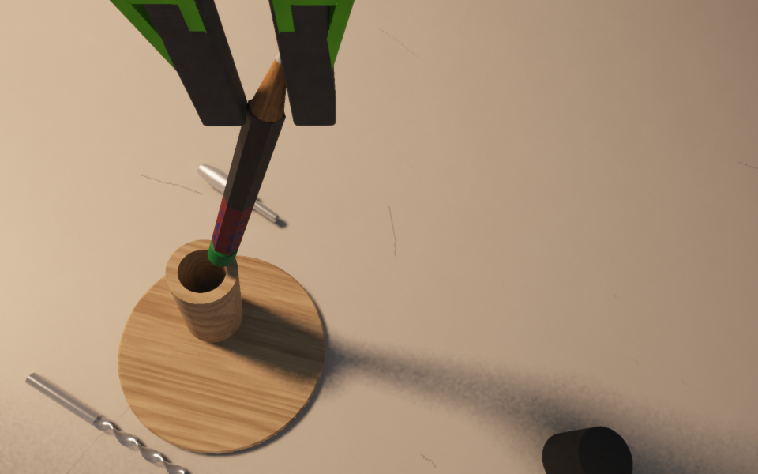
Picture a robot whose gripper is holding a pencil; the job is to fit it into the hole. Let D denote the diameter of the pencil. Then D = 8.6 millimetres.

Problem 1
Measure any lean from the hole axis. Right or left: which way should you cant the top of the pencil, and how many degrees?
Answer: Left, 12 degrees
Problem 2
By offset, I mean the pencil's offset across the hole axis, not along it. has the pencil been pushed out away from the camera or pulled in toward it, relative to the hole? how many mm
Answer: pushed out away from the camera, 1.7 mm
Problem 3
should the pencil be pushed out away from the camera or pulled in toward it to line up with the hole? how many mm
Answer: pulled in toward the camera, 1.7 mm
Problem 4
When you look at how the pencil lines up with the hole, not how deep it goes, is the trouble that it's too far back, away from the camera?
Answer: Yes
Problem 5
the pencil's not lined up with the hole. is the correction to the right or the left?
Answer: to the left
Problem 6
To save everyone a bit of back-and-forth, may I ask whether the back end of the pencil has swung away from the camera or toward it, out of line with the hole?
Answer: Away
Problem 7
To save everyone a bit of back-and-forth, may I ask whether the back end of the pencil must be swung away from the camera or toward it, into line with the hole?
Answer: Toward
